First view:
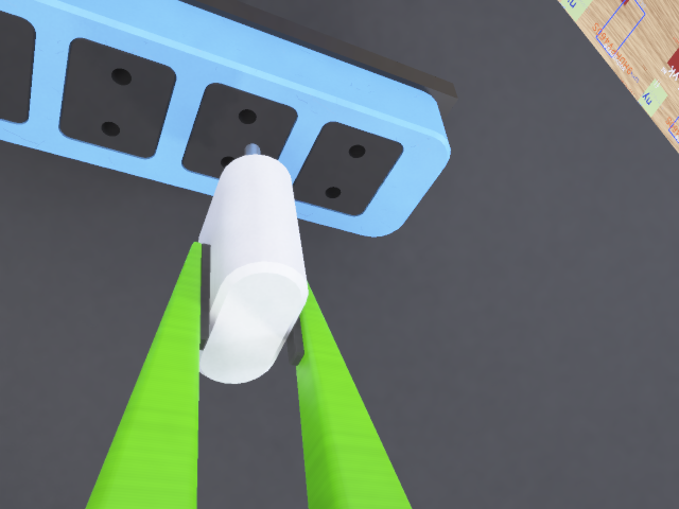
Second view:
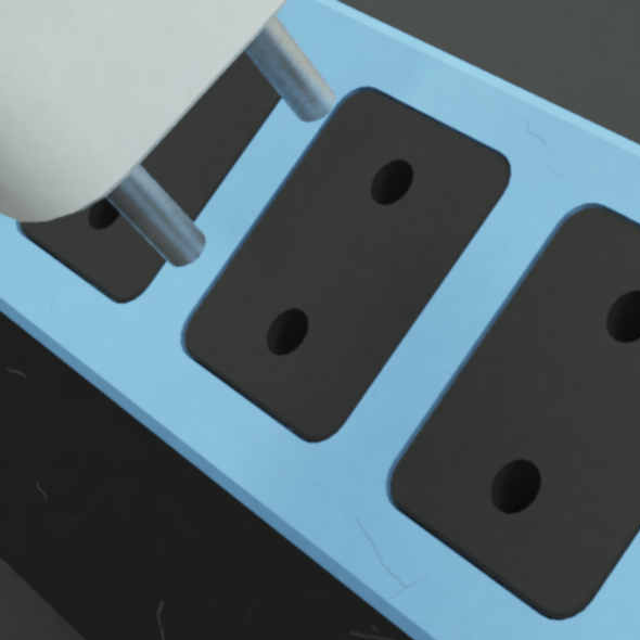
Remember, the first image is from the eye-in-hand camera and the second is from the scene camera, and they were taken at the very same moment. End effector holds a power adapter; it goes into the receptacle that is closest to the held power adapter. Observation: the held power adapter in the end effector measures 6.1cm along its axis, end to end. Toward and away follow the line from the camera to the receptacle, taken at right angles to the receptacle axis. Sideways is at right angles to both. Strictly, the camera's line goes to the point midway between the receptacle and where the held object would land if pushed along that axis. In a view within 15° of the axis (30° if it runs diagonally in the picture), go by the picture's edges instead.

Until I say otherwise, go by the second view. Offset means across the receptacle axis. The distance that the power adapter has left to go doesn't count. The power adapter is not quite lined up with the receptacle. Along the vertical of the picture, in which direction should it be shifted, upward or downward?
Downward

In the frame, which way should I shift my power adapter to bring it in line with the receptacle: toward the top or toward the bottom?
bottom

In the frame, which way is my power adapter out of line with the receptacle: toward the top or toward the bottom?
top

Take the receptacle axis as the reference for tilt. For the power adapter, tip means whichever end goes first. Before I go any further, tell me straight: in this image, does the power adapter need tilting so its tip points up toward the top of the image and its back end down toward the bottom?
Yes

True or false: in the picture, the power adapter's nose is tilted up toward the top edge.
False

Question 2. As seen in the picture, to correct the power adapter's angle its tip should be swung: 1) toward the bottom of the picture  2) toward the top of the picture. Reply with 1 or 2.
2

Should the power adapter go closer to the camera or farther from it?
Farther
